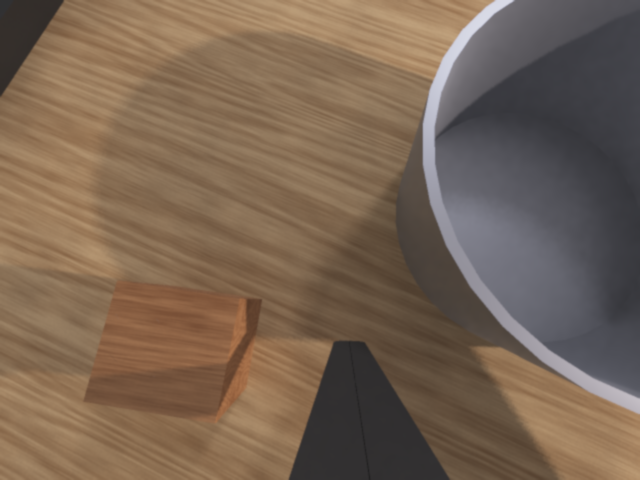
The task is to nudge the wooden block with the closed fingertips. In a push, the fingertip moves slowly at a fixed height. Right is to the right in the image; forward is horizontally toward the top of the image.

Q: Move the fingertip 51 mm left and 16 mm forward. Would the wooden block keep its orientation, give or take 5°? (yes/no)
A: no

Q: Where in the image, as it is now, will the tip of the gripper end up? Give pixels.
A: [216, 303]
